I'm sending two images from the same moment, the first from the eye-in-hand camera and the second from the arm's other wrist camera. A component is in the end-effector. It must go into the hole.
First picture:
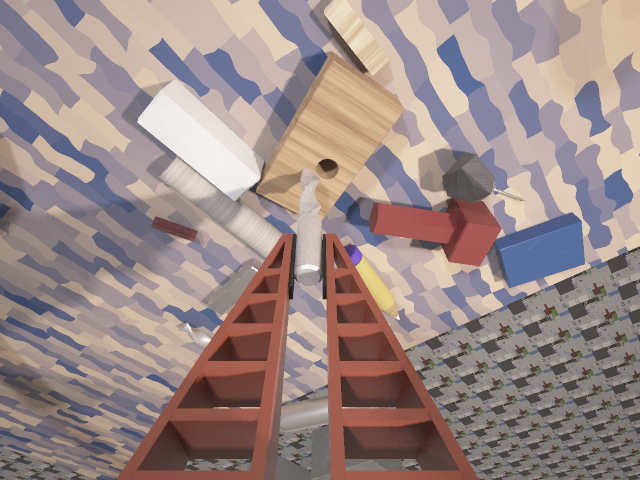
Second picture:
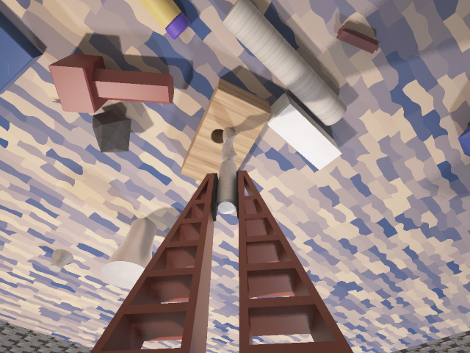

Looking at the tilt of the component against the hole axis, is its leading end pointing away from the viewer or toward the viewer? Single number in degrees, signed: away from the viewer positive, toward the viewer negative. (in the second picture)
0

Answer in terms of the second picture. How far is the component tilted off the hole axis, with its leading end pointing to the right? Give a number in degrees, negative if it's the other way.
0

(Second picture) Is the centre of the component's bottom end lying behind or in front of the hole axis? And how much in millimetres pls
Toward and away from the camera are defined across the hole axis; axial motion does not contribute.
in front, 5.1 mm

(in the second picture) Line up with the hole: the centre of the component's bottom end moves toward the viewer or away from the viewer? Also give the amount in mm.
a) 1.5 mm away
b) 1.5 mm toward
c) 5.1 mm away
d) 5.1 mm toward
c
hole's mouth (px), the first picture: (327, 169)
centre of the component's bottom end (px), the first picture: (310, 174)
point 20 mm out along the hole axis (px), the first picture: (328, 186)
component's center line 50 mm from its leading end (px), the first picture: (309, 222)
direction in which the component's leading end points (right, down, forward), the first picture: [-0.01, -0.60, 0.80]
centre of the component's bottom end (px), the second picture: (230, 131)
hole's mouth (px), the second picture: (218, 136)
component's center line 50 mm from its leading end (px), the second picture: (228, 167)
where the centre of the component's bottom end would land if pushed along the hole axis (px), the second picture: (230, 131)
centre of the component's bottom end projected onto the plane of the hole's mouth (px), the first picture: (310, 174)

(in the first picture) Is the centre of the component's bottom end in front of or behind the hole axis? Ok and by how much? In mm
behind, 3.2 mm
